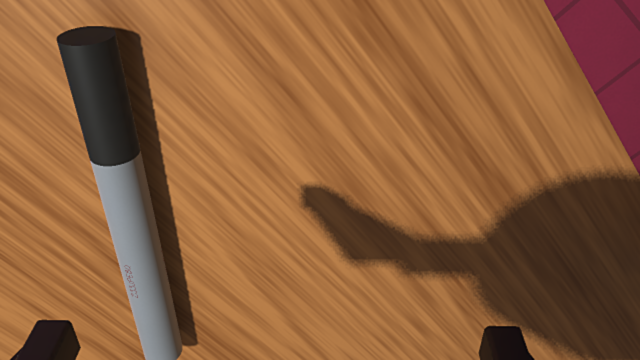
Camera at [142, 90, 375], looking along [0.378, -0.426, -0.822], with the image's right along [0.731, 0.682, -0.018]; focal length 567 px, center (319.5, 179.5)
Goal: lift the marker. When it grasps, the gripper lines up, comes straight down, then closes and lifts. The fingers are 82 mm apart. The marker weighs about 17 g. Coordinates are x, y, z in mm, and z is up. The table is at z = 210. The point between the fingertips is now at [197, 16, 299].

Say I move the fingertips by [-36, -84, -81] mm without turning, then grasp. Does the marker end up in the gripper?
Yes

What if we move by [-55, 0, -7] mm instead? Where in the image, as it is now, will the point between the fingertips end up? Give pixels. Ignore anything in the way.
[46, 159]

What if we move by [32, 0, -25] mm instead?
[378, 317]

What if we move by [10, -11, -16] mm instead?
[285, 324]

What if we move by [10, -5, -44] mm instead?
[305, 236]

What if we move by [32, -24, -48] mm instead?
[317, 300]
